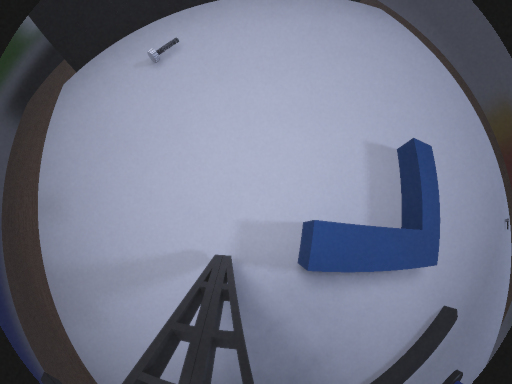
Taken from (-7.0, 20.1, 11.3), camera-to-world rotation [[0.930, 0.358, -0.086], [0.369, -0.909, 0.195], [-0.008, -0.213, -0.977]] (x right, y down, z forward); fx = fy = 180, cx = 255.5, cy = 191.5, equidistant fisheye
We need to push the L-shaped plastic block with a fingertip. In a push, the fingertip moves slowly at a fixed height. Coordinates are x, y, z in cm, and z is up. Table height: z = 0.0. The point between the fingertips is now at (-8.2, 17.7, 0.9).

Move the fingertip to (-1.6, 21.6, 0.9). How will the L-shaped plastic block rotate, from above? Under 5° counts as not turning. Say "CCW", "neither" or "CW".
neither

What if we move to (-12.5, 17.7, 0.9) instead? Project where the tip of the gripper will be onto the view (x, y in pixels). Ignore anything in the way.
(162, 229)

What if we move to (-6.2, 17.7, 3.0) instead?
(253, 282)

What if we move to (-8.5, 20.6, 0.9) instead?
(236, 212)

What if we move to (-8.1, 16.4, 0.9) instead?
(217, 279)
